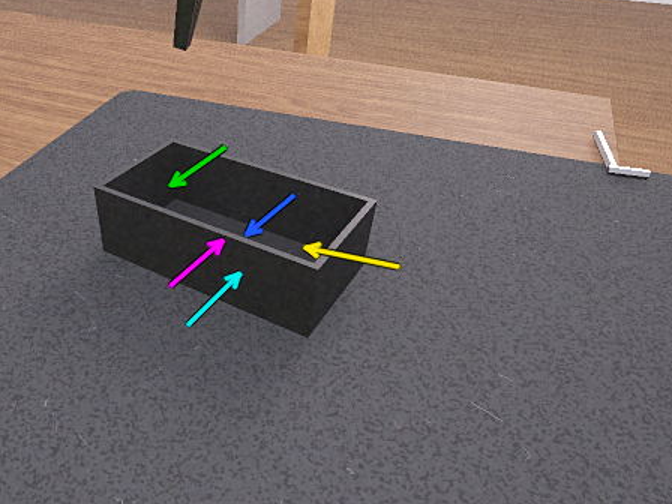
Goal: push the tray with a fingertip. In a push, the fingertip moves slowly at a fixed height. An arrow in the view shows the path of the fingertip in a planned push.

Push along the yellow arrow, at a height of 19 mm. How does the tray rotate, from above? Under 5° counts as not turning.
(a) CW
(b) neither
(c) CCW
b
